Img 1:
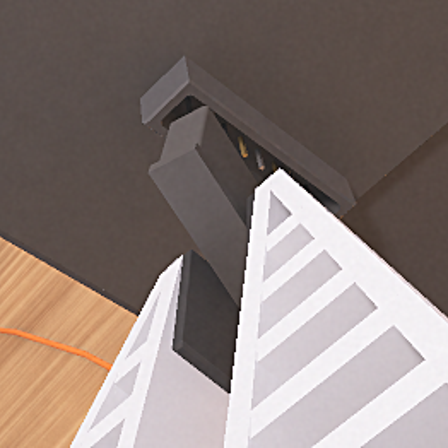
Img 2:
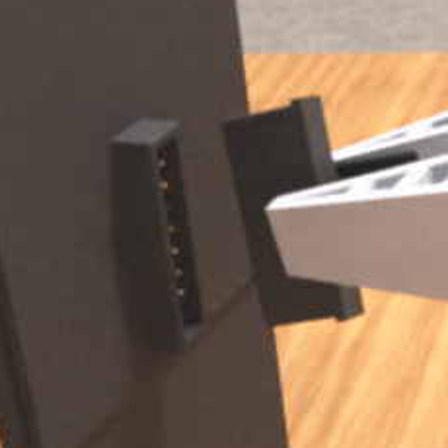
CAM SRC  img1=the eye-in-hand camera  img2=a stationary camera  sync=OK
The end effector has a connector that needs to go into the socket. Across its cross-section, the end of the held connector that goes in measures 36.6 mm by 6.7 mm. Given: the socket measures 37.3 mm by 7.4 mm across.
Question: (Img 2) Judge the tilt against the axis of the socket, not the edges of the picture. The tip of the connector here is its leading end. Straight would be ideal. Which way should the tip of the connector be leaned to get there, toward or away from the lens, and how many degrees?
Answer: Toward the lens, 7°
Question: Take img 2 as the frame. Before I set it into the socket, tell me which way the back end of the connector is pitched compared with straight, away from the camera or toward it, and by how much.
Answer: Toward the camera by 7°
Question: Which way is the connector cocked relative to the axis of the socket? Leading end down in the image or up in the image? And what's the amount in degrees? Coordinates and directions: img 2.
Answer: Down, 13°
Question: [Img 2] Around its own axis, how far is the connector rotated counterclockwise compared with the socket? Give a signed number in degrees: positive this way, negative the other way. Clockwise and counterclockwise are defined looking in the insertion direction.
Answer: -15
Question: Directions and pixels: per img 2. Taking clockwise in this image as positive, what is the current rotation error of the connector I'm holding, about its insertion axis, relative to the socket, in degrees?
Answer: +15°
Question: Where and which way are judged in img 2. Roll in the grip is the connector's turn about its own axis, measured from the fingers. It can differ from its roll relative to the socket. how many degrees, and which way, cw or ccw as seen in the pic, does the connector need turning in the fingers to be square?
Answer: 16° ccw
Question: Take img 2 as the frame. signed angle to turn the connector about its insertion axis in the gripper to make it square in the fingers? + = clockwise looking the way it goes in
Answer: -16°
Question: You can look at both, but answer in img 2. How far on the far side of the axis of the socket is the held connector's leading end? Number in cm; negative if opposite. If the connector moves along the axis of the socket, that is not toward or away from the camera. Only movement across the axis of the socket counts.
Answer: -0.18
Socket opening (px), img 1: (254, 166)
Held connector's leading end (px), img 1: (250, 209)
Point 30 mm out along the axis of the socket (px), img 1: (288, 296)
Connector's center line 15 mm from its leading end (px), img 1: (245, 265)
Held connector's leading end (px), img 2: (252, 223)
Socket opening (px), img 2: (181, 241)
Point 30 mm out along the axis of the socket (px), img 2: (333, 255)
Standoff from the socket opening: 1.48 cm
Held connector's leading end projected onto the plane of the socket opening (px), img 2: (177, 217)
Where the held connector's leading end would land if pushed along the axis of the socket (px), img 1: (236, 152)
